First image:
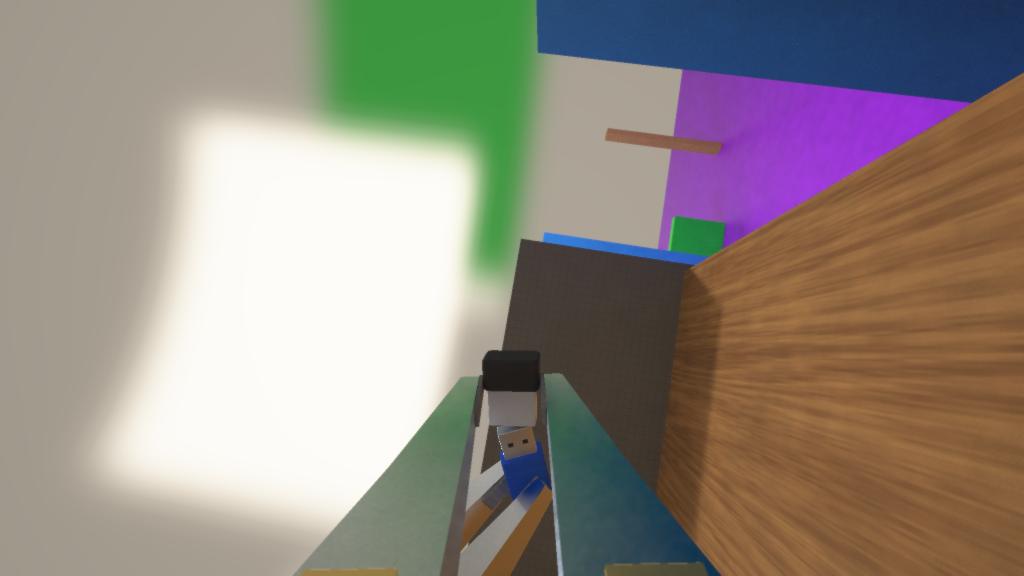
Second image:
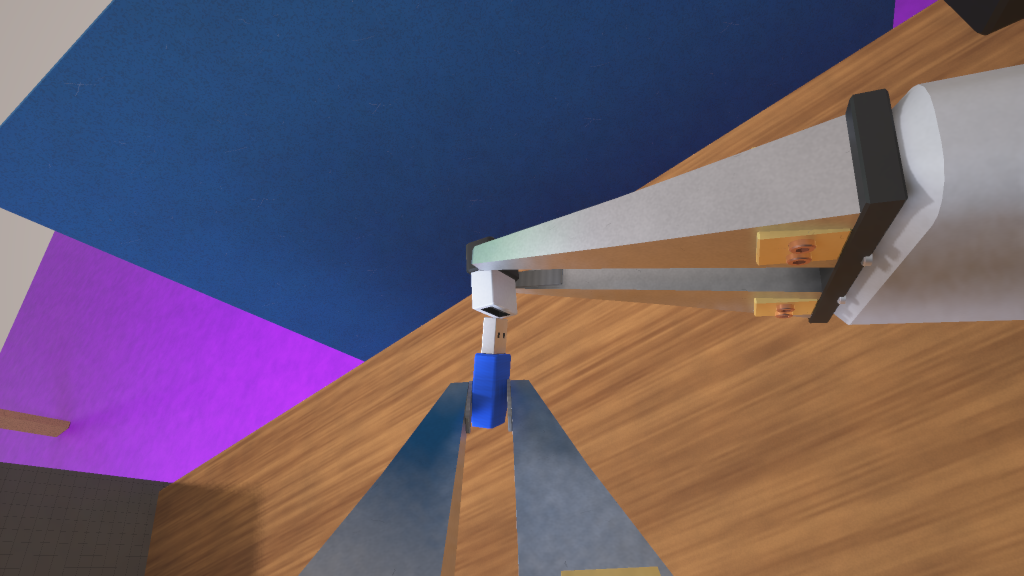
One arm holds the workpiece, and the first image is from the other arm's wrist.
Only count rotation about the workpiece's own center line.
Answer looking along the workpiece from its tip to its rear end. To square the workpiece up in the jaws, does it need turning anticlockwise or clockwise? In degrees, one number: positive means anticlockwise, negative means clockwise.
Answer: +19
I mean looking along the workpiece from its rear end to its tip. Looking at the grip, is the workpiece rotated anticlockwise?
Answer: Yes
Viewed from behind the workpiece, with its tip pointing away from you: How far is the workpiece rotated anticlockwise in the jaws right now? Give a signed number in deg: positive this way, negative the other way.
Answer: +19
